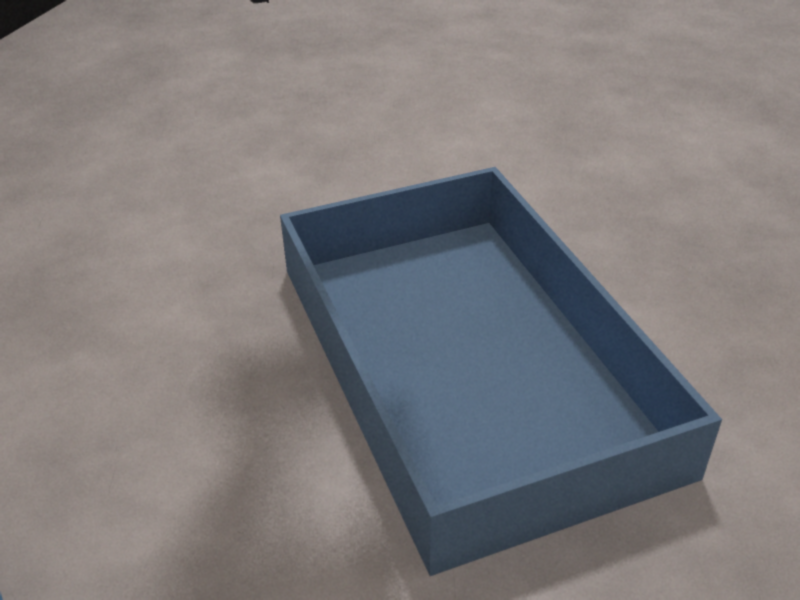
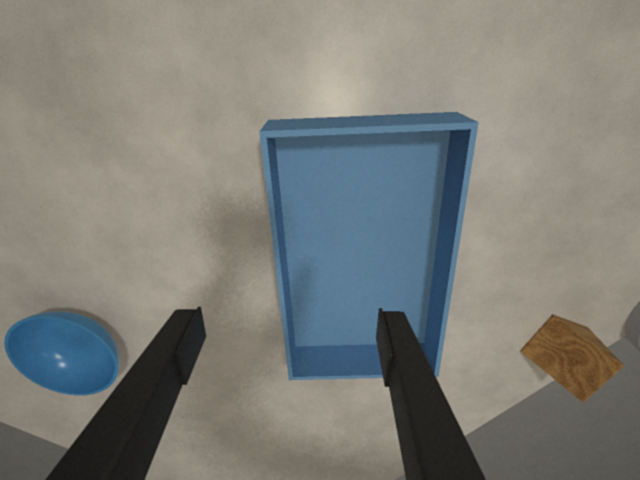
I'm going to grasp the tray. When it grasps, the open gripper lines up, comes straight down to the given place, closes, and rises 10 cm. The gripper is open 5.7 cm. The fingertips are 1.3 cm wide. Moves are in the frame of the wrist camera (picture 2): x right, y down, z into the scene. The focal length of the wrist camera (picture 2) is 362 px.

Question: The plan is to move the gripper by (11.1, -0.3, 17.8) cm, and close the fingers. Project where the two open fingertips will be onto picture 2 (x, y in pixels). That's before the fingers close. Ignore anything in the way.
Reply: (408, 268) and (478, 269)

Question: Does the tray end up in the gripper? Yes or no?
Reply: Yes
